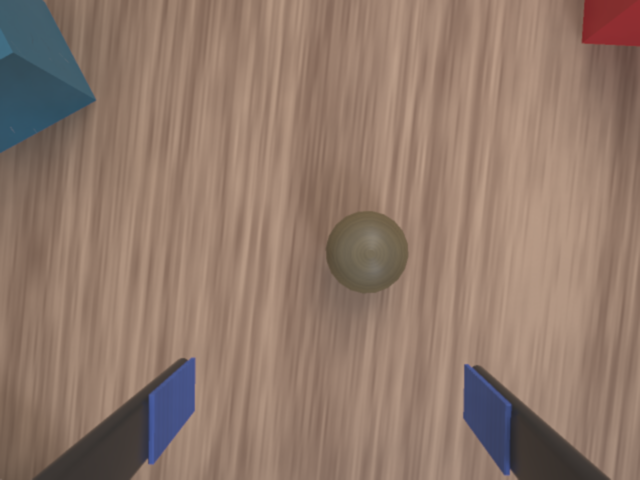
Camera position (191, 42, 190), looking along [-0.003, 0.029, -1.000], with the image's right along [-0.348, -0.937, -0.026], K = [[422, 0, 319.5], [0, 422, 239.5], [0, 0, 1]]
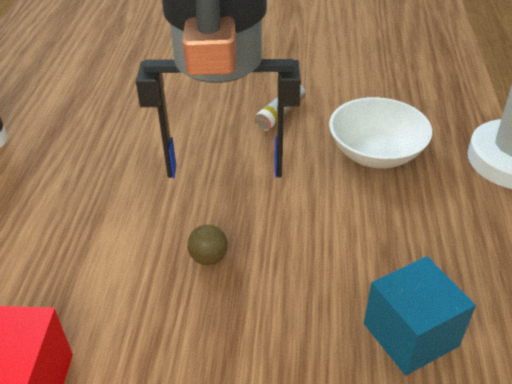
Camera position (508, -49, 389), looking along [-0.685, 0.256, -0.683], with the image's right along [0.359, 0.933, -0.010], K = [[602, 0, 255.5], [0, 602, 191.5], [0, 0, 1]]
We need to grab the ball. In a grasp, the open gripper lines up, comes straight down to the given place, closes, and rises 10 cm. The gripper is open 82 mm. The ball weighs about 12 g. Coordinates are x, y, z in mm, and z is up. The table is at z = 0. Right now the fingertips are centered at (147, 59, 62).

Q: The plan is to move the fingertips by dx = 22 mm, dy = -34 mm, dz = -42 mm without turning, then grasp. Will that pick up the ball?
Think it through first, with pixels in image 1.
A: Open fingertips: (288, 268) and (493, 272)
Their height above the table: 20 mm
Way in: clear.
The fingers overlap it by 13 mm from their tips.
Width at the pads: 32 mm
Once gripped, the pads press on it about 10° from head-on.
Weight: about 12 g
Center of mass: (366, 252), 7 mm horizontally from the middle of where it's gripped
The pads can hold that.
Answer: Yes.
